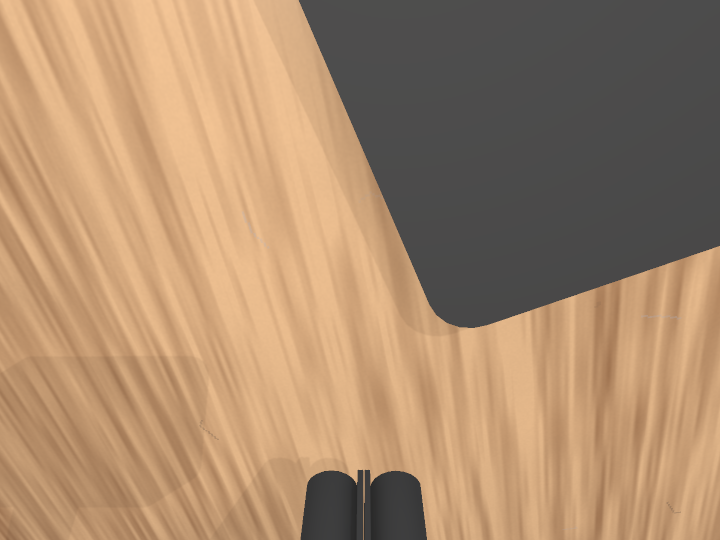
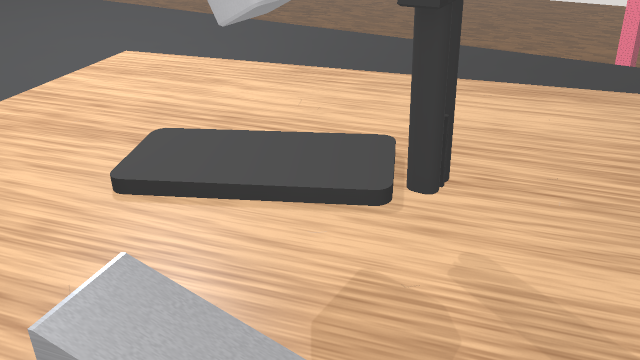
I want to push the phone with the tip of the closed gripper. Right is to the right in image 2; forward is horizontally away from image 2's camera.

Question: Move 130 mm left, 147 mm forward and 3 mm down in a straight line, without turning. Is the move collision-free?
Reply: Yes
